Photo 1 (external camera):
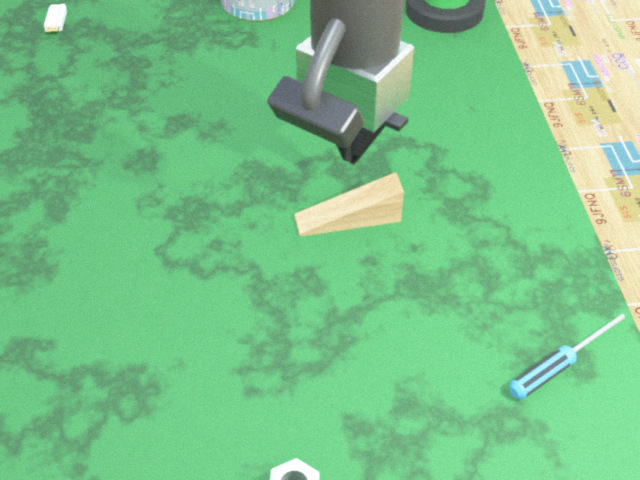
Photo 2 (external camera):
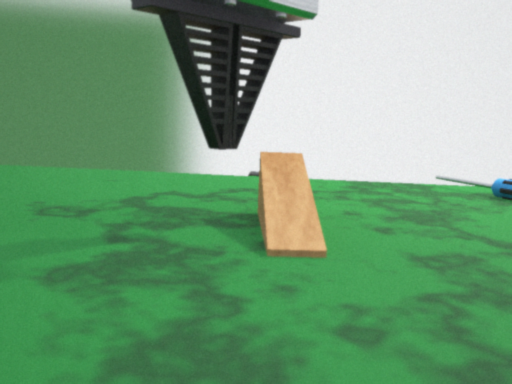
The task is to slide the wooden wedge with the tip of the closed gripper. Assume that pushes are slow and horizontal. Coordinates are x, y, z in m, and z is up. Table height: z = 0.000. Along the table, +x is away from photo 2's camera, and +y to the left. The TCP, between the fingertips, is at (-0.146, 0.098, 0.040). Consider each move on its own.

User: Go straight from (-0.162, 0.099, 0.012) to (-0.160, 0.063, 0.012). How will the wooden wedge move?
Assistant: It slides, and turns counterclockwise by about 30° (seen from above).

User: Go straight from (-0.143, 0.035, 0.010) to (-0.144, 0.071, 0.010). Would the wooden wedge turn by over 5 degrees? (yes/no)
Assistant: yes

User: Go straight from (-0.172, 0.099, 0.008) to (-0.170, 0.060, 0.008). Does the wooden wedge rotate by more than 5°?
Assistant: Yes.
